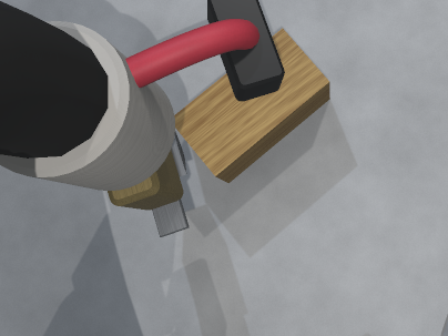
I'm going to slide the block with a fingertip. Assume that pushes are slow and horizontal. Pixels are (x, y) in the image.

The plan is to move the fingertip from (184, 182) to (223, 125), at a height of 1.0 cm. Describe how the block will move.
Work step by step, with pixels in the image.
In the image, it goes mostly up.
The center of mass is at (254, 108). Projected to the push's height, it's at (257, 113).
The push's line passes left of the center of mass.
Pushing up, left of the center of mass, turns it clockwise.
Answer: It slides, and turns clockwise by about 20° (seen from above).
